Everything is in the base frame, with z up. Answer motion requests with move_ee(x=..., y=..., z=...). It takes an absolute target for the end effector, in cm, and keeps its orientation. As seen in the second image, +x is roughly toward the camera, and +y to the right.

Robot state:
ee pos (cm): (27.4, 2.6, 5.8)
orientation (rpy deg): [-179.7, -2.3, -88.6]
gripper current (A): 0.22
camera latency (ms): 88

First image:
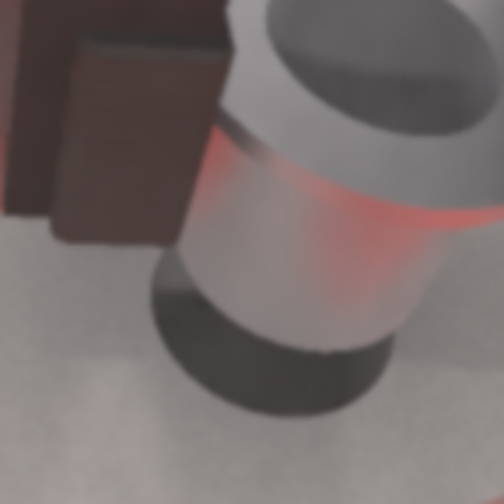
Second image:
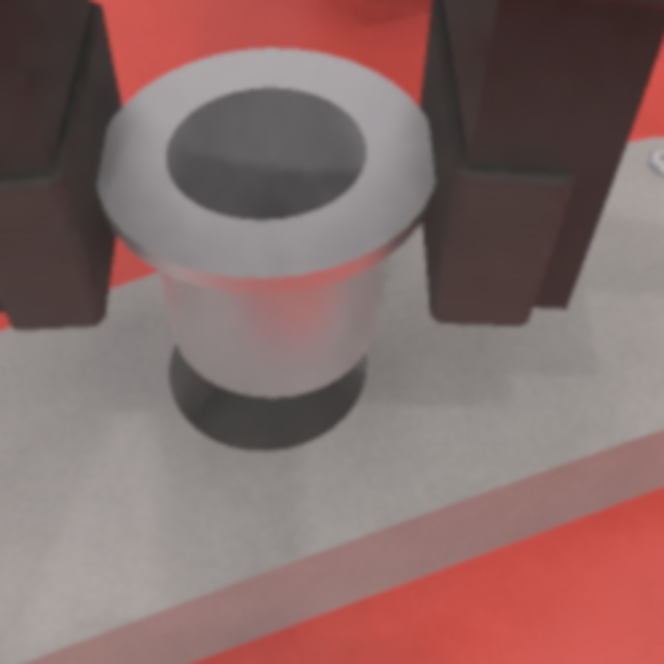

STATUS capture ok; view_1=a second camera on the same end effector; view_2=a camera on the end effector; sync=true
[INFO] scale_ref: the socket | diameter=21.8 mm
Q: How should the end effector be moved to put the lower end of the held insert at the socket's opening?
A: move_ee(x=27.6, y=2.5, z=5.1)
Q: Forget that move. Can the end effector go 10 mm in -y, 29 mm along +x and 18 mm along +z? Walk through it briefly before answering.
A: Now at (27.4, 2.6, 5.8)
Move by (2.9, -1.0, 1.8)
x: 27.4 + 2.9 = 30.3
y: 2.6 - 1.0 = 1.6
z: 5.8 + 1.8 = 7.6
Answer: move_ee(x=30.3, y=1.6, z=7.6)
